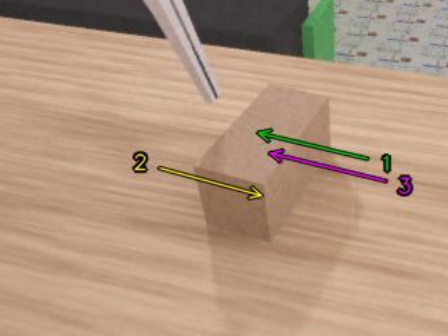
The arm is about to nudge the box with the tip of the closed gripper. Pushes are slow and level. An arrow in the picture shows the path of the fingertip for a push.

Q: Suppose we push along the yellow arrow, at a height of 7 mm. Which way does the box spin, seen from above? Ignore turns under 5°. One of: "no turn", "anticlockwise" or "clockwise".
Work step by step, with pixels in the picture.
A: The push goes from (159, 168) to (261, 195).
In the picture, it goes mostly right.
The center of mass is at (270, 157). Projected to the push's height, it's at (272, 176).
The push's line passes below the center of mass.
Pushing right, below the center of mass, turns it counterclockwise.
Answer: anticlockwise
